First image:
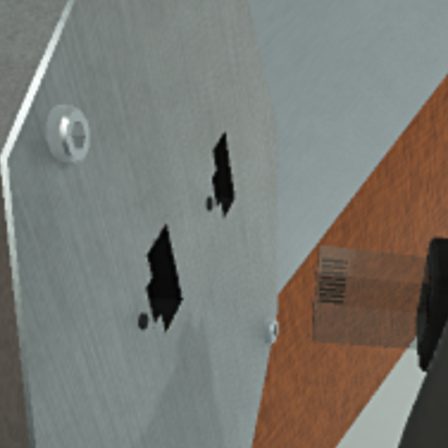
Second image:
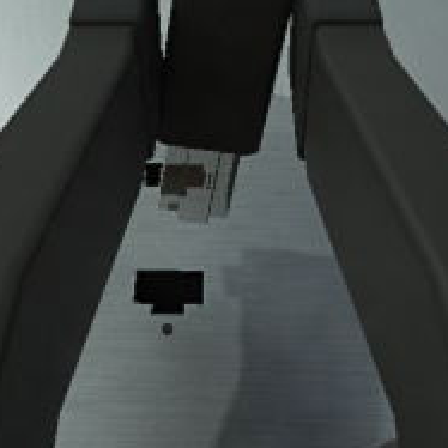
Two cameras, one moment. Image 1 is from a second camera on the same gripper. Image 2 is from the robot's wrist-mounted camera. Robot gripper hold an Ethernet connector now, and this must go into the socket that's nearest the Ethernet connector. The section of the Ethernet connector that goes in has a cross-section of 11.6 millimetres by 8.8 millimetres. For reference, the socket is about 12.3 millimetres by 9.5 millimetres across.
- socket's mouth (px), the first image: x=165, y=278
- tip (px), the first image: x=314, y=293
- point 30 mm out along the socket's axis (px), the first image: x=403, y=295
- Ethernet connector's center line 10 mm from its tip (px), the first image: x=388, y=300
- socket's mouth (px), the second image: x=169, y=286
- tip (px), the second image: x=192, y=201
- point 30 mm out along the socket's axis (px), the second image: x=170, y=163
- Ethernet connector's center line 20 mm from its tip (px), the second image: x=211, y=102
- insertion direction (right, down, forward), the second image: [-0.04, 0.81, 0.58]
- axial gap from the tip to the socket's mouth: 17.7 mm
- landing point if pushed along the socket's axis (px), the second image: x=190, y=269
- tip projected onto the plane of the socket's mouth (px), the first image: x=180, y=284
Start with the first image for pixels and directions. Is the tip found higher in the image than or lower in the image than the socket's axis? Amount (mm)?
0.6 mm lower
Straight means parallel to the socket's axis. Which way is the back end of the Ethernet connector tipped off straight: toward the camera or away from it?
The back end is tipped away from the camera.
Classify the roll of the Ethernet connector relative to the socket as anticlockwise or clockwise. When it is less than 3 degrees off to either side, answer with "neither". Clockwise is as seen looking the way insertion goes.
neither
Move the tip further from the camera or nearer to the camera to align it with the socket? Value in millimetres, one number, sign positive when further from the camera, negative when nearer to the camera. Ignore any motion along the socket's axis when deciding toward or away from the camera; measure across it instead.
-5.2
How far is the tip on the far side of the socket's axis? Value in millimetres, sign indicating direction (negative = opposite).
5.2
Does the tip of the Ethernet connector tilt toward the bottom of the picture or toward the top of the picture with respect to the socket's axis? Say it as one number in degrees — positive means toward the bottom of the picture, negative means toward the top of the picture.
-1
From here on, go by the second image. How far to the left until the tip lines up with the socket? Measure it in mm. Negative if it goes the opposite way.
3.7
